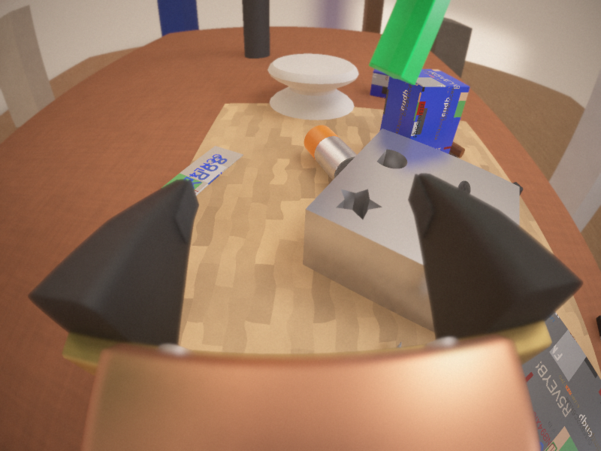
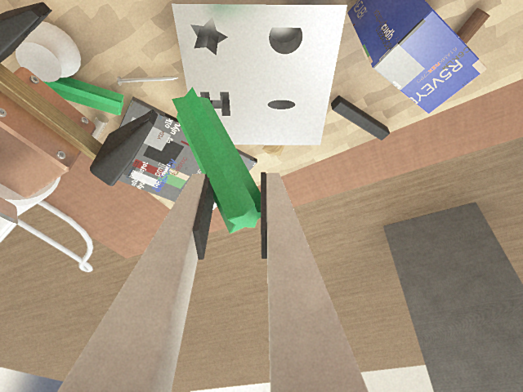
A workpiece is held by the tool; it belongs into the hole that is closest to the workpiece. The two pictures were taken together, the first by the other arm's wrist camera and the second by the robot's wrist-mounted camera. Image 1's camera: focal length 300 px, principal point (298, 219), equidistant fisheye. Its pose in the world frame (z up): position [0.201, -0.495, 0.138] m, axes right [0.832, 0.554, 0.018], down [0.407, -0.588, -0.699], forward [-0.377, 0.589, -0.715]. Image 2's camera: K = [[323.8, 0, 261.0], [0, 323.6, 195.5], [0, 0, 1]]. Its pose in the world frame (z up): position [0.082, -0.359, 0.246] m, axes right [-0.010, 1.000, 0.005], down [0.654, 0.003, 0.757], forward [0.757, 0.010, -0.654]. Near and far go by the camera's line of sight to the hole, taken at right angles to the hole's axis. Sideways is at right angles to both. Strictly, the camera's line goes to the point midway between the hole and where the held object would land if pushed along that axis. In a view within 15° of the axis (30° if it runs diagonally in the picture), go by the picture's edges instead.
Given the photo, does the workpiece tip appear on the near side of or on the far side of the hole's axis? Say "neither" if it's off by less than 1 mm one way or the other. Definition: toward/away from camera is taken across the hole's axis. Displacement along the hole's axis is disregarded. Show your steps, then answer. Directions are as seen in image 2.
Image 2: tip at (189, 103), hole at (208, 37)
Image 1: tip at (389, 73), hole at (358, 202)
Let g be the gap along the axis, d the offset away from image 2's camera, and s the offset to the right in image 2
s ≈ -1.4 mm
In image 2 it looks 31.1 mm out along the axis: 0.41 g + 0.91 d + 0.01 s = 31.1
In image 1 it looks 46.5 mm out along the axis: 0.76 g - 0.4 d + 0.52 s = 46.5
Solving: g = 64.8 mm, d = 5.0 mm
So: Far side

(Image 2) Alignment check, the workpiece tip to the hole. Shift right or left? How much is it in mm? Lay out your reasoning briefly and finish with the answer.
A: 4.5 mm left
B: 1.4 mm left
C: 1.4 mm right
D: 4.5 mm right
Tip at (189, 103), hole at (208, 37)
Gap along the axis ≈ 65.0 mm
Pushed straight in, it lands at (204, 43)
Its miss has a component of 2.4 px left
Scale that way ≈ 1.7 px/mm
Offset = 2.4 / 1.7 = 1.4 mm
So: C

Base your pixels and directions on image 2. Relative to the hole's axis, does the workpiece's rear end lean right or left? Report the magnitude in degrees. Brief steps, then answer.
Tip at (189, 103)
50 mm back along its center line: (227, 179)
If it were straight, that would be at (171, 176)
The difference has a component of 55.6 px right
At about 2.54 px/mm, that's 55.6 / 2.54 = 21.9 mm
Its rear end leans asin(21.9 / 50) = 26° that way, so its tip points left
So: Right, 26°
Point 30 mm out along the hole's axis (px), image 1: (368, 149)
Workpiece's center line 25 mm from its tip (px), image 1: (415, 14)
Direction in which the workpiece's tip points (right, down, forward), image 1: [-0.35, 0.82, 0.44]
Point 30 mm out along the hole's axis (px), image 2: (202, 60)
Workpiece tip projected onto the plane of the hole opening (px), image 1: (363, 208)
